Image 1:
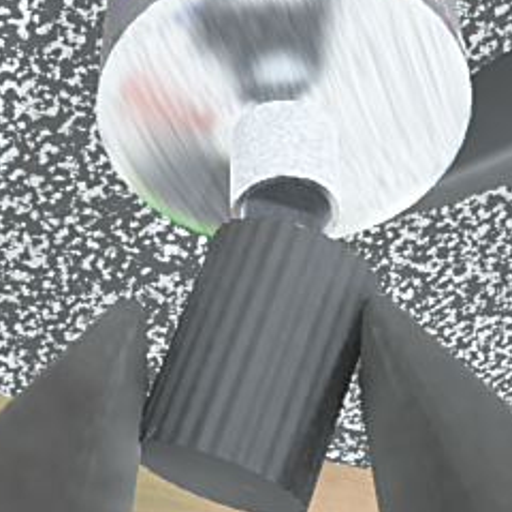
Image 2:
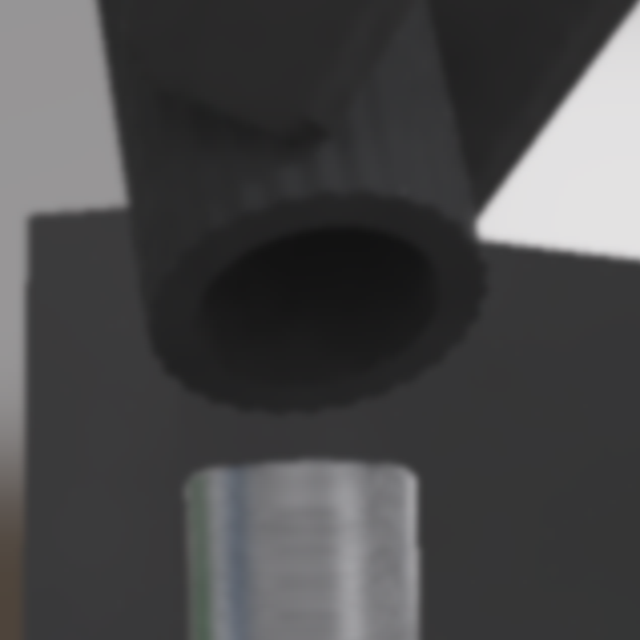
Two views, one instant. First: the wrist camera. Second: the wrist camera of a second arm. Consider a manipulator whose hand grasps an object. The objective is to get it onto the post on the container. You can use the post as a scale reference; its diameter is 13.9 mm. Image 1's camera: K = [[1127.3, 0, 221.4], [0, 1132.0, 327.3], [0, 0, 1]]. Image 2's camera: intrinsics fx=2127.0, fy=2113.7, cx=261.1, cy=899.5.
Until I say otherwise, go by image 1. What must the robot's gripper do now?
Tilt the object's rear end 21 degrees right and 14 degrees toward the camera, pivoting on its leading end. Shift the object 1.0 mm left and 1.6 mm away from the camera. Then slide it straight on.
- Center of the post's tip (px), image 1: (286, 213)
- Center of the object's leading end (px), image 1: (296, 265)
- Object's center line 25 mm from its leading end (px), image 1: (224, 459)
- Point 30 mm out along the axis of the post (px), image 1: (293, 417)
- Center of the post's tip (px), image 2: (299, 479)
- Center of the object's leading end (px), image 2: (318, 310)
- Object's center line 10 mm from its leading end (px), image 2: (293, 180)
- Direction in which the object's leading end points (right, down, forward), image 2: [0.14, 0.91, -0.38]
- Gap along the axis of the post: 9.9 mm
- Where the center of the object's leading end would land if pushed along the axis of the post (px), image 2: (321, 474)
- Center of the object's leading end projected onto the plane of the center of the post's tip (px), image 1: (294, 204)
